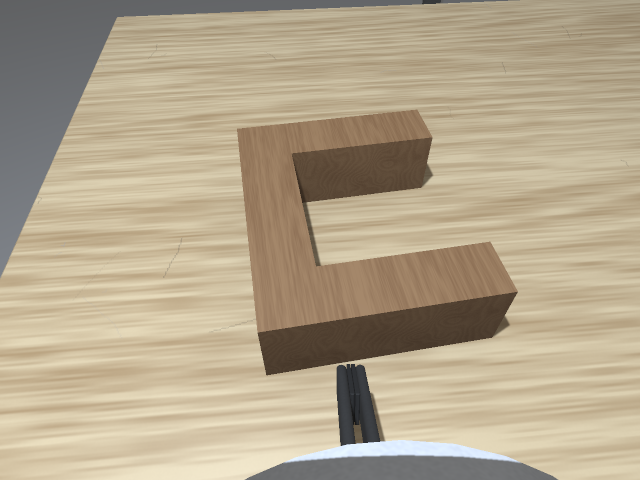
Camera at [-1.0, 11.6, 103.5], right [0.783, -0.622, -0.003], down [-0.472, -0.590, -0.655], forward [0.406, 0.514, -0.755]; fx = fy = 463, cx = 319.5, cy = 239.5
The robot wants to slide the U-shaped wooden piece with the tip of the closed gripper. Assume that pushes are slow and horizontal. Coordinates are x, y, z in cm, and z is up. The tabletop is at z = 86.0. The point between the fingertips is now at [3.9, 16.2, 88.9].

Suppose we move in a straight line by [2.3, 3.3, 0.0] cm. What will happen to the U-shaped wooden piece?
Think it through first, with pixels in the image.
The push goes from [350, 377] to [338, 280].
In the image, it goes mostly up.
The center of mass is at [332, 226]. Projected to the push's height, it's at [333, 208].
The push's line passes through the center of mass.
Pushing up, through the center of mass, slides it with almost no turn.
Answer: It slides along with almost no turn.

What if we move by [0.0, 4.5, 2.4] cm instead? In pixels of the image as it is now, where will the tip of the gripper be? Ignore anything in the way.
[267, 250]

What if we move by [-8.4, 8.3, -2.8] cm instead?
[50, 377]

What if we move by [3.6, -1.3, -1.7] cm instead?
[443, 365]
